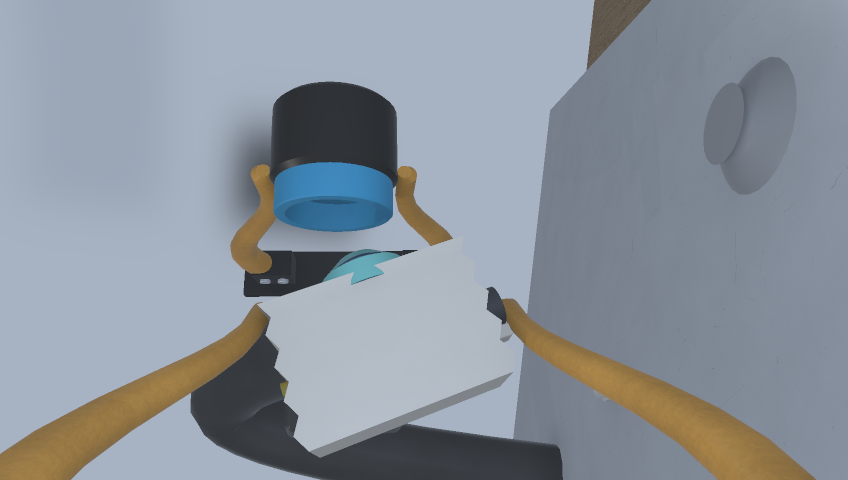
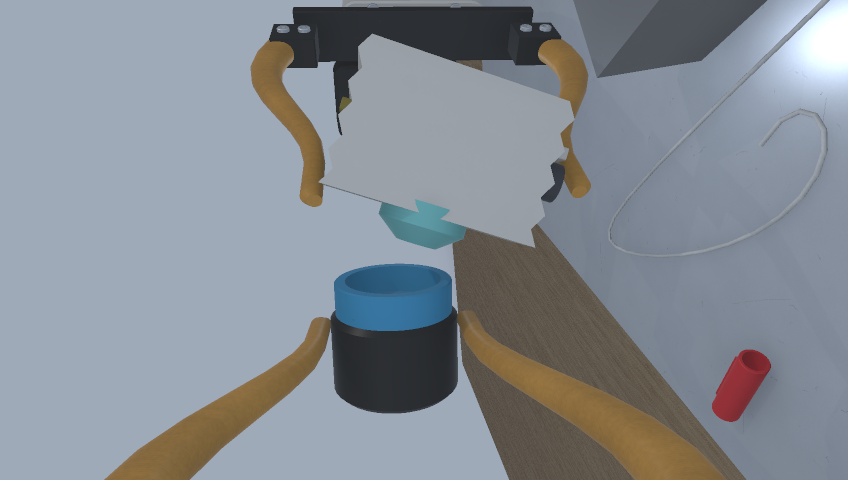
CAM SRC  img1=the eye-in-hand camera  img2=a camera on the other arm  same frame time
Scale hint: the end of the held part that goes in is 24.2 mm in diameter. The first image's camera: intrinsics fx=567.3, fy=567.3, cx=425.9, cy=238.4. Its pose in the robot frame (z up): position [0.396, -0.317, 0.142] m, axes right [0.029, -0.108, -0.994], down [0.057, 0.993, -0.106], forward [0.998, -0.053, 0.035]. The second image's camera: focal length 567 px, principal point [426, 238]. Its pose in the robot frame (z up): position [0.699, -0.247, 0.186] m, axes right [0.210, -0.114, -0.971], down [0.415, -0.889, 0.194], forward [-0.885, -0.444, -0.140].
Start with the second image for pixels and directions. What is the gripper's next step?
Tilt the held part's tail end 18° left and 10° towards the camera, pivoting on its tip. Shift the held part 6.6 mm left and 5.3 mm away from the camera. Then slide it straight in.
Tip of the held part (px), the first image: [357, 258]
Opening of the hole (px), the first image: [334, 215]
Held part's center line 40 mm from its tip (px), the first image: [404, 389]
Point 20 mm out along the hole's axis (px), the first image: [333, 284]
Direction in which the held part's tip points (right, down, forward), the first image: [-0.36, -0.86, 0.37]
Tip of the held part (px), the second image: [415, 243]
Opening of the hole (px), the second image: [393, 278]
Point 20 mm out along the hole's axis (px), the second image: [390, 210]
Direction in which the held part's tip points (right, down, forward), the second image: [-0.29, 0.96, 0.03]
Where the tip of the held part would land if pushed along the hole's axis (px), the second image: [416, 283]
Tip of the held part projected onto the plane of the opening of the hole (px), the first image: [357, 221]
